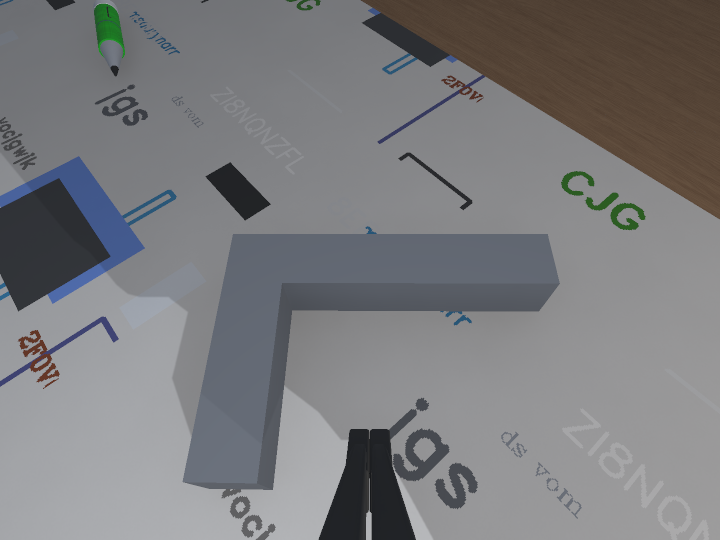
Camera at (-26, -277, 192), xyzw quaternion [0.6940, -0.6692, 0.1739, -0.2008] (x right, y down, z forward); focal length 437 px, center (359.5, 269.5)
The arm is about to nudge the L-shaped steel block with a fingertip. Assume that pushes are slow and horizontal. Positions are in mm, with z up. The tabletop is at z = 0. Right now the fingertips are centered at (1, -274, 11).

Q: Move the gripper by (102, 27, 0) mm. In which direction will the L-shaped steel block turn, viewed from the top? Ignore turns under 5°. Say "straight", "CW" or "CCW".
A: straight

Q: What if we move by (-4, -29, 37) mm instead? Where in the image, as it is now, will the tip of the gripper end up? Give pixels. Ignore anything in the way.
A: (461, 444)

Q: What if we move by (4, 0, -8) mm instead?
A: (370, 439)
